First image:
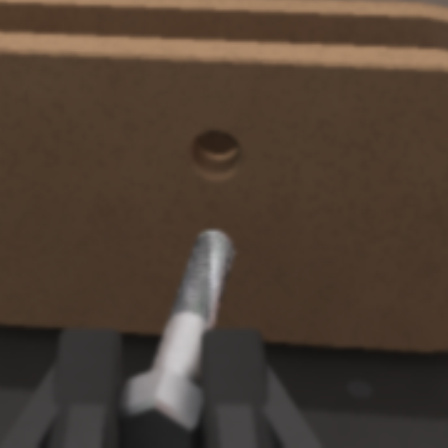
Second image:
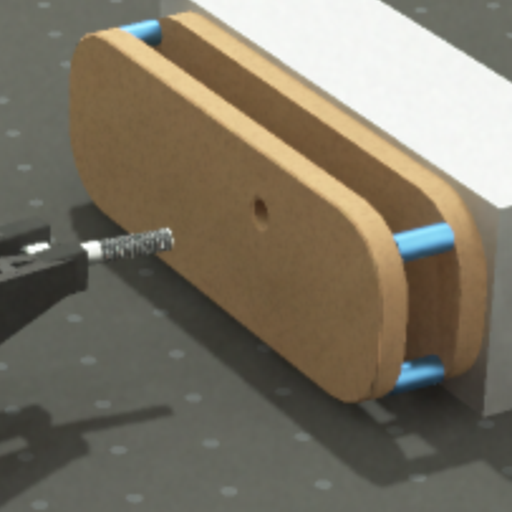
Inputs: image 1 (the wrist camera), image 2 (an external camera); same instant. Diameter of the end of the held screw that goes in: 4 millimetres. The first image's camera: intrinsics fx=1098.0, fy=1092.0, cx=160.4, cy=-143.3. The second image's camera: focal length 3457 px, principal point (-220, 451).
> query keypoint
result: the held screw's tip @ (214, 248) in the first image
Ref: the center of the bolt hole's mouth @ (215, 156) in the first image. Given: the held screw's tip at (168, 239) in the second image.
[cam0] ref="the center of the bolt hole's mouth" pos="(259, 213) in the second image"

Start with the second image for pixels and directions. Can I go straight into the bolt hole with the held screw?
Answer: Not yet. Swing the held screw's tail end 3 deg down in the image and 6 deg toward the camera, pivoting on its tip. Shift the held screw 0.5 mm up in the image and 0.8 mm away from the camera. Then guide it straight in.
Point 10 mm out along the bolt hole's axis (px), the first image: (210, 200)
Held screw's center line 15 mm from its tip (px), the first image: (184, 344)
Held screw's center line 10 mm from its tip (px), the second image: (115, 249)
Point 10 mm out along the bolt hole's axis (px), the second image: (209, 225)
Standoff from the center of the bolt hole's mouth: 18.8 mm
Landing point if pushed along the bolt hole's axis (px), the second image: (261, 216)
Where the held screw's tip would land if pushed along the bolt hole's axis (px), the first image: (223, 156)
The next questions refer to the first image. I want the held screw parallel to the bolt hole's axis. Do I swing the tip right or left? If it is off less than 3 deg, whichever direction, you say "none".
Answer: Left
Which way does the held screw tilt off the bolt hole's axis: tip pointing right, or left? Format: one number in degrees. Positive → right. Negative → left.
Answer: 7
